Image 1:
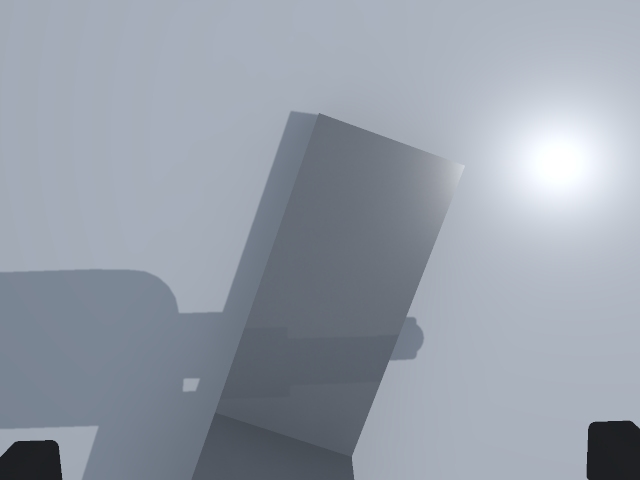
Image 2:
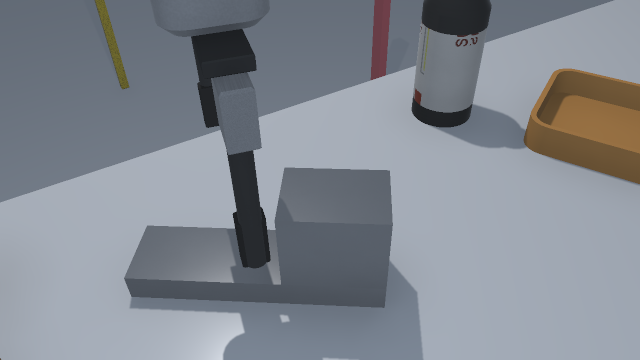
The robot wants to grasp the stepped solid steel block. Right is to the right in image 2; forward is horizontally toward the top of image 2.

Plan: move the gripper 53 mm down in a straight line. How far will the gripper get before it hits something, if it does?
All the way
